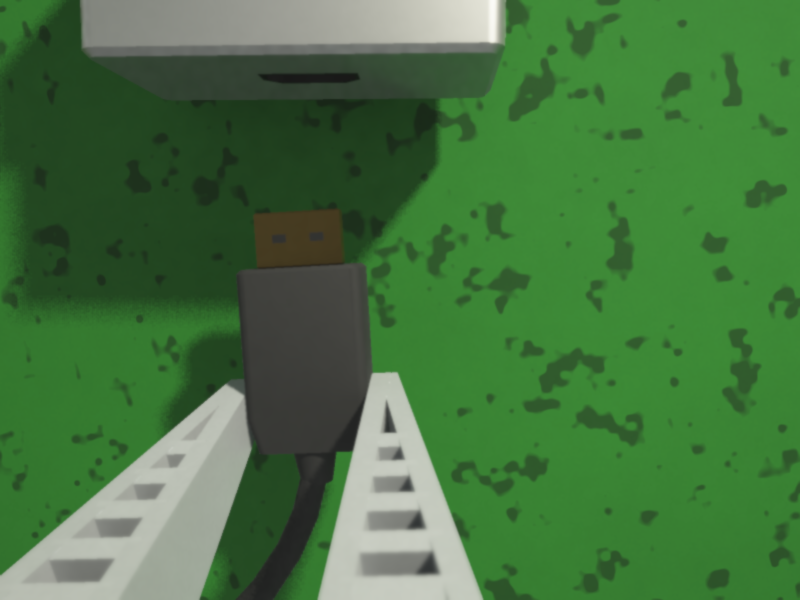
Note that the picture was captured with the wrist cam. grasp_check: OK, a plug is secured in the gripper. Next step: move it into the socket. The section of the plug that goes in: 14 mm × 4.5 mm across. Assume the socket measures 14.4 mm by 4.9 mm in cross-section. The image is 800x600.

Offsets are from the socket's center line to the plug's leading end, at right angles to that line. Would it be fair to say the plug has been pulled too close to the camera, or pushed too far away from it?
pushed
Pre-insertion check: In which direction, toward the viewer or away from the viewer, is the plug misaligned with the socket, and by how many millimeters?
Away from the viewer, 2.5 mm
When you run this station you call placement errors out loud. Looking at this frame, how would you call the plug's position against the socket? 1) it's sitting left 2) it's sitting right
1
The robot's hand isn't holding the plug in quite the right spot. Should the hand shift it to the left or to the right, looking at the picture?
It should shift it to the right.
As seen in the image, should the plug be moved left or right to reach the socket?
Right
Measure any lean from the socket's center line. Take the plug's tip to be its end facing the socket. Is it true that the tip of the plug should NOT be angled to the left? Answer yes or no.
yes
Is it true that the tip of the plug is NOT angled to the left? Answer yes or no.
no
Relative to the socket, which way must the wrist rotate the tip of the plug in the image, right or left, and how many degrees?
Right, 3 degrees
